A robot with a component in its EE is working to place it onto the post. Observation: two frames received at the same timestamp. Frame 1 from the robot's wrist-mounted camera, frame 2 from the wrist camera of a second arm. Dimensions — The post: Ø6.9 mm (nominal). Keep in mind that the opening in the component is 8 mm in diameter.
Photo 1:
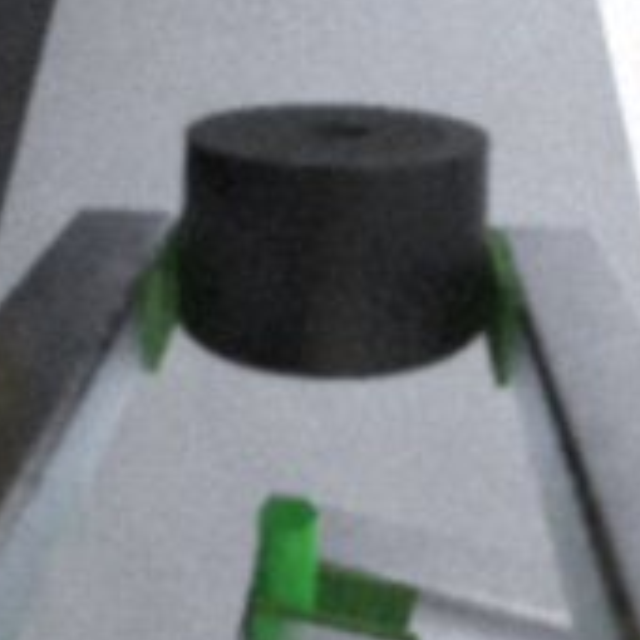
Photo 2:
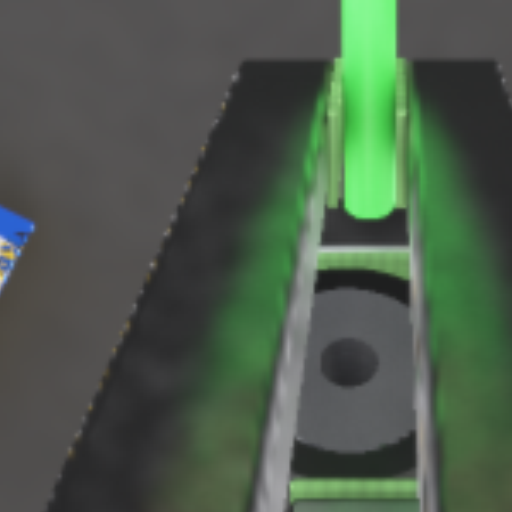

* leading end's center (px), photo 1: [332, 317]
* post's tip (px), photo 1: [288, 512]
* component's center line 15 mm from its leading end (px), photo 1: [336, 189]
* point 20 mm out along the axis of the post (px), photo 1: [296, 340]
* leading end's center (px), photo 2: [348, 361]
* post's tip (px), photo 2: [369, 201]
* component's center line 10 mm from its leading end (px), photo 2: [345, 422]
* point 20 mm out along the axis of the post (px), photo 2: [370, 328]
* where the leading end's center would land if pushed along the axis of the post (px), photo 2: [347, 221]
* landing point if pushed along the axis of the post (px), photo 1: [323, 499]

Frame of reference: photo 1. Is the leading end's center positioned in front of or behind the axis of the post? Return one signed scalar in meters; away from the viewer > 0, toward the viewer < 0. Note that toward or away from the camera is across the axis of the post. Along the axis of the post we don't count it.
0.003

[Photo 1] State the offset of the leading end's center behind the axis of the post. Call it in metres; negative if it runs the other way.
0.003

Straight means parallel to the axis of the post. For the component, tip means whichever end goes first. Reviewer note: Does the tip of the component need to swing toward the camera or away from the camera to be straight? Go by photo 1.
The tip needs to swing 2.7° away from the camera.
